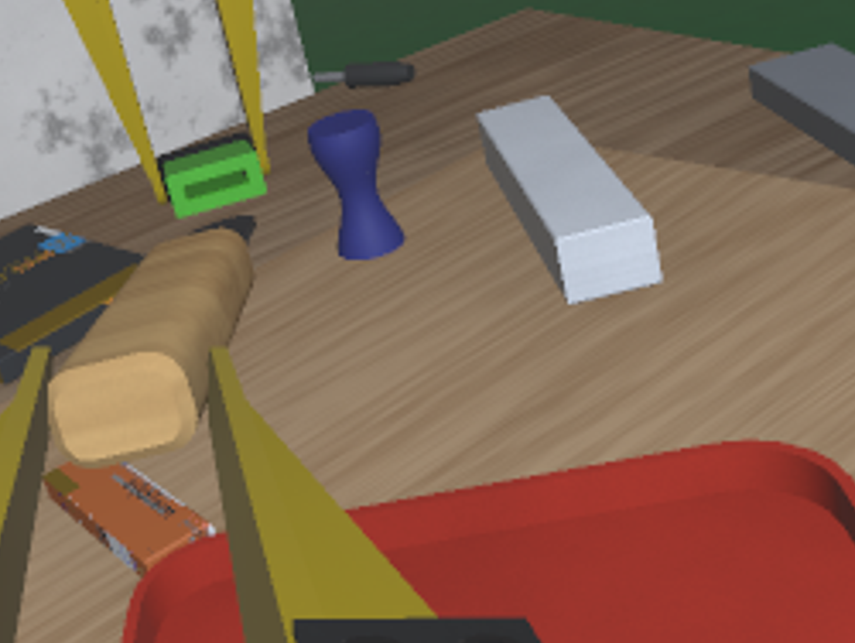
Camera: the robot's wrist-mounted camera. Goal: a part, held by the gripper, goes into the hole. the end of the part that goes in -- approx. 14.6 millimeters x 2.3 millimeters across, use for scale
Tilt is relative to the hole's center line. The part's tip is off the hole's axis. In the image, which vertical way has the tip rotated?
Up
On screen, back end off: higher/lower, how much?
Lower, 3°
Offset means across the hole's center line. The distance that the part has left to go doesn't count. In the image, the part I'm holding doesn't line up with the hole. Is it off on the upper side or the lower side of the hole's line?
lower
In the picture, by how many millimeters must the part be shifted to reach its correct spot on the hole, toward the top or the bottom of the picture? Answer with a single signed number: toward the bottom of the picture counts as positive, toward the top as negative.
-5 mm
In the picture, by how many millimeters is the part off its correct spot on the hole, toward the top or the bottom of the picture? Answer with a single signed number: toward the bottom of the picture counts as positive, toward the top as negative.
+5 mm
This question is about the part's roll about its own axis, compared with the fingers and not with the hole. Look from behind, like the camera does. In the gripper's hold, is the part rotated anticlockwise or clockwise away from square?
It's rotated anticlockwise by 17 degrees.
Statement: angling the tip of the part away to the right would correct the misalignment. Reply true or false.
false
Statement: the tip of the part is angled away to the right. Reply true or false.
true
